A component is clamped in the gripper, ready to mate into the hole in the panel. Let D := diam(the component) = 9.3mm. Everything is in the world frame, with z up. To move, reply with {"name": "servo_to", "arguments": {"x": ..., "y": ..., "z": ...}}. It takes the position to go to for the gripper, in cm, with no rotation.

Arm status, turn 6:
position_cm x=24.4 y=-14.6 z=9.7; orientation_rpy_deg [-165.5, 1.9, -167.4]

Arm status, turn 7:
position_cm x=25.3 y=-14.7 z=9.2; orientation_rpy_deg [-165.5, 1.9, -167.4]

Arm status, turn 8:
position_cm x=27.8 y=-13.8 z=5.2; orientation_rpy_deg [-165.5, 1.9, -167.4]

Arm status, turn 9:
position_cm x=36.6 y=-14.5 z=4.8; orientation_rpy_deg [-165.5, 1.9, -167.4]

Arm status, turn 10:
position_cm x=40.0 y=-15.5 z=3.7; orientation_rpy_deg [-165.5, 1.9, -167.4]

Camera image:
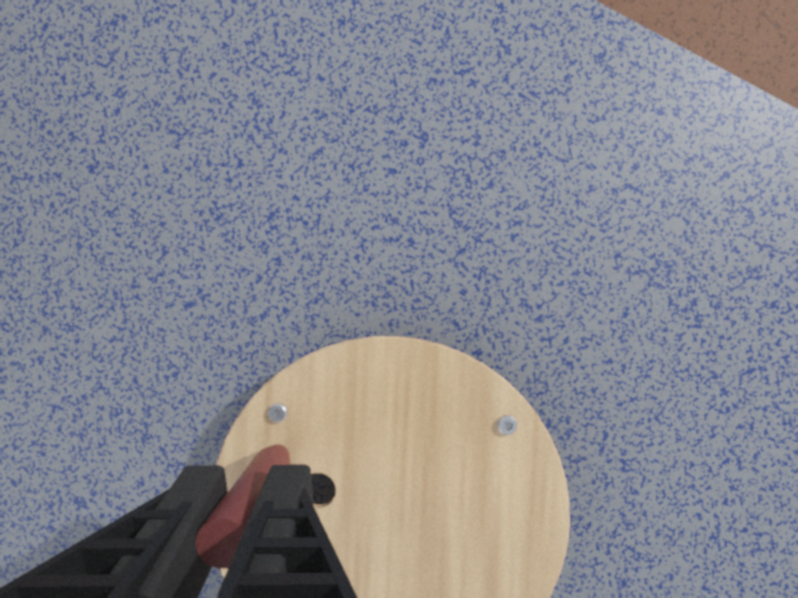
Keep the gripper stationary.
{"name": "servo_to", "arguments": {"x": 40.0, "y": -15.5, "z": 3.7}}
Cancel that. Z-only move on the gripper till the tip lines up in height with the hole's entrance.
{"name": "servo_to", "arguments": {"x": 40.0, "y": -15.5, "z": 3.4}}
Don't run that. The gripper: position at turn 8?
x=27.8 y=-13.8 z=5.2
